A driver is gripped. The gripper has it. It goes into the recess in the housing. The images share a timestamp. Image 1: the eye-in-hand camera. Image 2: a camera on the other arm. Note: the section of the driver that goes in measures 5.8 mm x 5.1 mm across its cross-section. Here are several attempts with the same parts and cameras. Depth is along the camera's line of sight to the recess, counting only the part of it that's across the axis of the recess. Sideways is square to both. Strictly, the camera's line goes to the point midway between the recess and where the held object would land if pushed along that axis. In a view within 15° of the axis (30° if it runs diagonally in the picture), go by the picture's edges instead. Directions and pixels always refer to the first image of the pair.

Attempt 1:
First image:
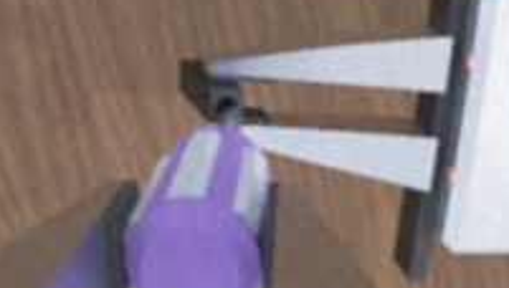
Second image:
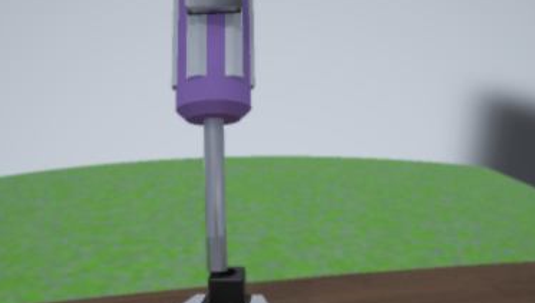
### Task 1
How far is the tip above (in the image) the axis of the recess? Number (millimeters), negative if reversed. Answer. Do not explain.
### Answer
-2.7

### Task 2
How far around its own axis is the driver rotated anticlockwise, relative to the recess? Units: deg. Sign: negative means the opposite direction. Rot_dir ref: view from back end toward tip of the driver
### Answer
+4

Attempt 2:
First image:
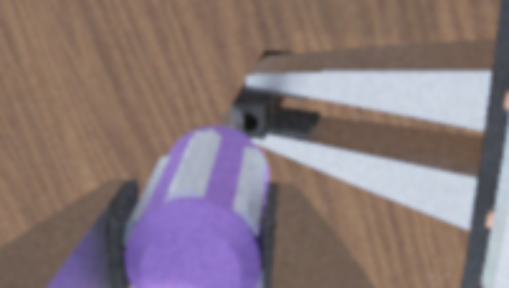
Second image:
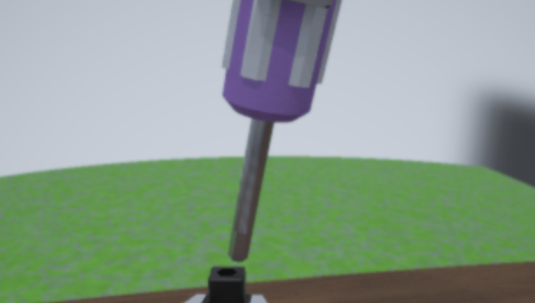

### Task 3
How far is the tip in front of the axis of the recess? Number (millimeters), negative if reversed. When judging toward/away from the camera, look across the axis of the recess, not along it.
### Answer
+1.1

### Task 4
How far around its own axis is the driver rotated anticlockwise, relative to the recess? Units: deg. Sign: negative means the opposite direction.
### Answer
0

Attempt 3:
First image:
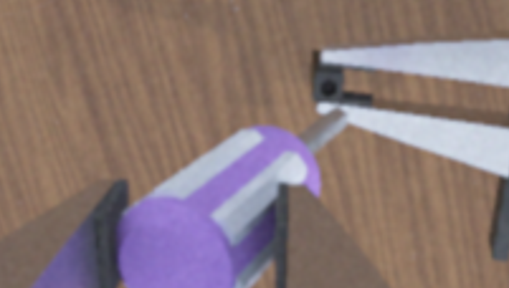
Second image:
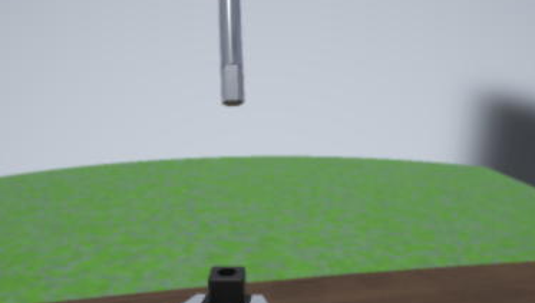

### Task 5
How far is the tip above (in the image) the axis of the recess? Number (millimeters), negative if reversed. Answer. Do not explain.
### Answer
+3.1
